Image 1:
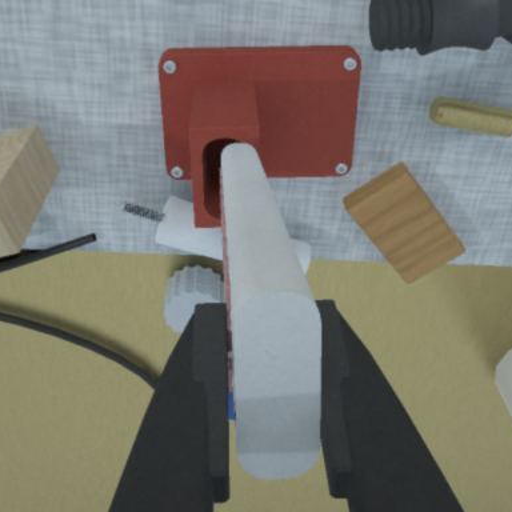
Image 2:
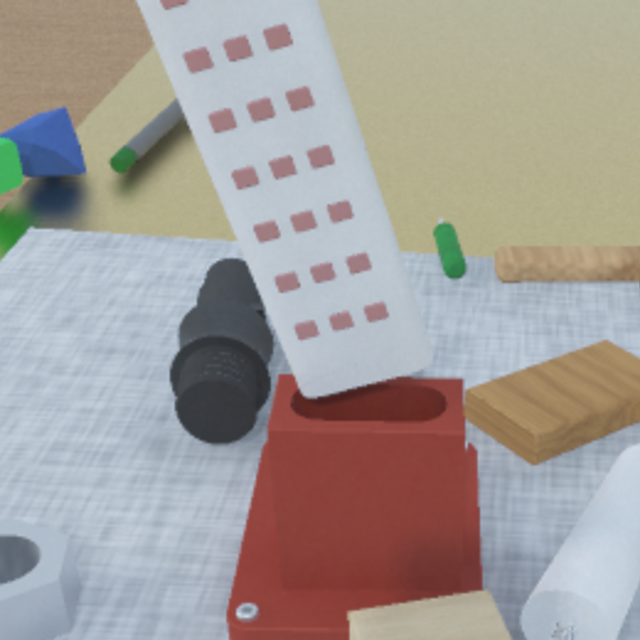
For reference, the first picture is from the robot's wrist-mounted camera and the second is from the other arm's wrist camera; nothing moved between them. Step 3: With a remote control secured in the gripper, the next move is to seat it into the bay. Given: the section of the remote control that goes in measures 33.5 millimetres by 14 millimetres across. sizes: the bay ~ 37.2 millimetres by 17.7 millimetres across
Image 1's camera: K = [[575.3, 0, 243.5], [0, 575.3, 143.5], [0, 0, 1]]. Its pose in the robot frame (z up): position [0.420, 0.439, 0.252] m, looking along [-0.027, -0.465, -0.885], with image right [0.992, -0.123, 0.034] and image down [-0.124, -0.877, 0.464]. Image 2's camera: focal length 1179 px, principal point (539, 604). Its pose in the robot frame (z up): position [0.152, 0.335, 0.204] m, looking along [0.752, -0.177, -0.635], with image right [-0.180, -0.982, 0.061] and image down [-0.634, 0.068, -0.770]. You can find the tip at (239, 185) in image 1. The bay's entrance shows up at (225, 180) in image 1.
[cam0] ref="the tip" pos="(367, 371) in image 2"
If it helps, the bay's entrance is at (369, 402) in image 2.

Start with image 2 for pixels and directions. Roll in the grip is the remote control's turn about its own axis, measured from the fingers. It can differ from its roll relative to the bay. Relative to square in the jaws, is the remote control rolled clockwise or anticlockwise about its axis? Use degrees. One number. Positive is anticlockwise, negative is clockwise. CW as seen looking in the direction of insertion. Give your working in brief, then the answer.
Across its tip, its midline runs from (301, 387) to (433, 354)
Square in the fingers, that would run from (301, 387) to (433, 354)
So it's rolled about 0°
Answer: 0

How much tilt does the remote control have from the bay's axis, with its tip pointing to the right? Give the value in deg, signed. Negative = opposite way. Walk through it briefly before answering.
Tip at (367, 371)
50 mm back along its center line: (291, 169)
If it were straight, that would be at (360, 164)
The difference has a component of 68.9 px to the left
At about 4.69 px/mm, that's 68.9 / 4.69 = 14.7 mm
Its back end leans asin(14.7 / 50) = 17° that way, so its tip points to the right
Answer: +17

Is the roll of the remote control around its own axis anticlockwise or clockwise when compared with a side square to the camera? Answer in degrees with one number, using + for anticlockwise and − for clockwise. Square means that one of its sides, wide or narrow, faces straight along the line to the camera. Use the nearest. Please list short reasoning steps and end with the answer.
Across its tip, its midline runs from (301, 387) to (433, 354)
Square to the camera, that would run from (302, 394) to (432, 348)
So it's rolled about 12° clockwise
Answer: -12

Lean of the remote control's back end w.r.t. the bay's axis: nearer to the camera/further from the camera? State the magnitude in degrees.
Further, 3 degrees

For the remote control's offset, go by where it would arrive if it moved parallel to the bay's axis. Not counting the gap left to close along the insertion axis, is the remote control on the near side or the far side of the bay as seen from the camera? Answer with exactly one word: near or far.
far

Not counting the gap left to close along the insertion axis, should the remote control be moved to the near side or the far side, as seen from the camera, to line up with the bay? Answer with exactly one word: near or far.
near
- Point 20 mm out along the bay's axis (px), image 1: (225, 208)
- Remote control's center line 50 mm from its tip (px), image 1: (247, 227)
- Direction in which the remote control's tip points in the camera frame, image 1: [-0.05, -0.18, 0.98]
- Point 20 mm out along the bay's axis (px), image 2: (366, 326)
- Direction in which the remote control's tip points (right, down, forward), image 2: [0.24, 0.75, 0.61]
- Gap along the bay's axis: 5.4 mm
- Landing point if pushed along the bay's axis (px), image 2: (368, 390)
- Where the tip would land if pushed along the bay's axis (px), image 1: (239, 178)
